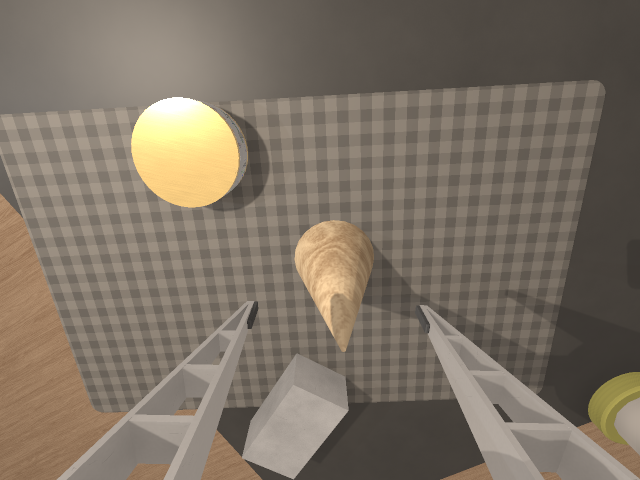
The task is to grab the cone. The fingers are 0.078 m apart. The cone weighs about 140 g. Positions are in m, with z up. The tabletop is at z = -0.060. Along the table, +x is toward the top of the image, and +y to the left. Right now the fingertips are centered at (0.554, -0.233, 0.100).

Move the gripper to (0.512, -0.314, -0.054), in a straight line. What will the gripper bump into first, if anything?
The cone

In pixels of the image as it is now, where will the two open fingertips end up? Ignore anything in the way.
(370, 262) and (450, 264)

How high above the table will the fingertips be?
0.006 m
